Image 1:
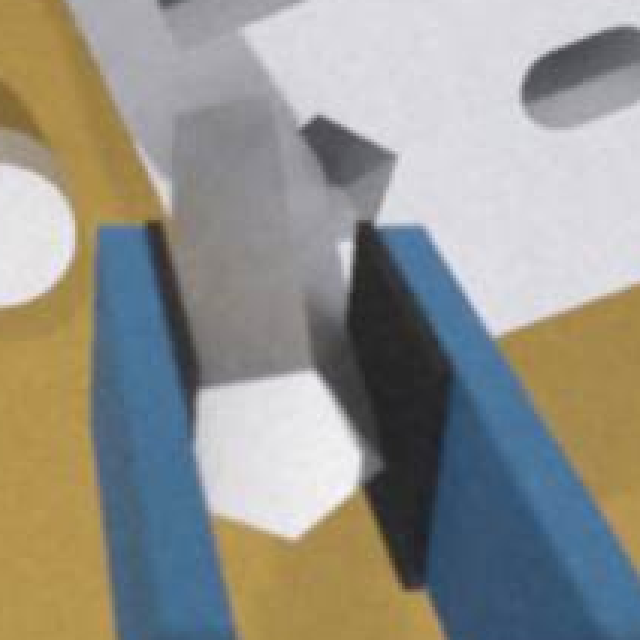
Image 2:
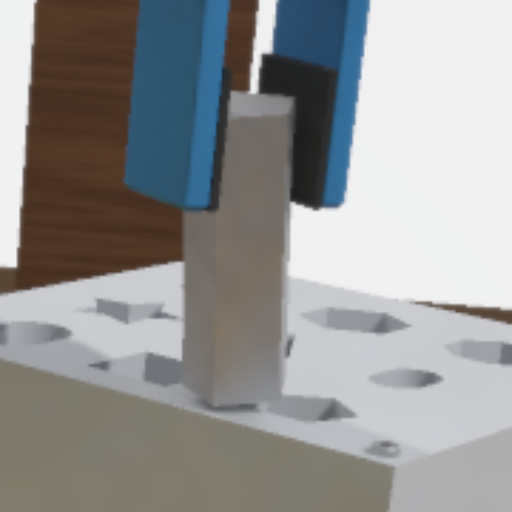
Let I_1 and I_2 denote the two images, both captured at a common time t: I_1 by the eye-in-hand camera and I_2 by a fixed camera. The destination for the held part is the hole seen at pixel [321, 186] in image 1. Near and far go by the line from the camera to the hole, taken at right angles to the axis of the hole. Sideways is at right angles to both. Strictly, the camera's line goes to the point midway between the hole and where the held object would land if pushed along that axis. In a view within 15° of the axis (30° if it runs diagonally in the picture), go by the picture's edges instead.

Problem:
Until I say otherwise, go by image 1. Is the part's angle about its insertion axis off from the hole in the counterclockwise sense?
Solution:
No.
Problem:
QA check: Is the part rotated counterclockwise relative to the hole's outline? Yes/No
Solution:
No
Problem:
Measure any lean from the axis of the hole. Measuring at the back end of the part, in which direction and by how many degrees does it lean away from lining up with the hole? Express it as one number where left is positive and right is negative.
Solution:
+8°
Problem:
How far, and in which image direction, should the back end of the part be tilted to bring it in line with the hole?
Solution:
8° to the right
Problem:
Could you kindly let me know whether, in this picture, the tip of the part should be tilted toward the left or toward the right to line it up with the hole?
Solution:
The tip should be tilted toward the left.
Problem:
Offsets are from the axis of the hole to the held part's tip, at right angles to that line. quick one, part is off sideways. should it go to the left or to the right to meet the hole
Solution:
to the right
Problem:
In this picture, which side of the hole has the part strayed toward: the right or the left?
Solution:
It has strayed toward the left.
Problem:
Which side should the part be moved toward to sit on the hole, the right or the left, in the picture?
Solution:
right
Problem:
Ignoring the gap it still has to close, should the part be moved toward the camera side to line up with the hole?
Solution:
No
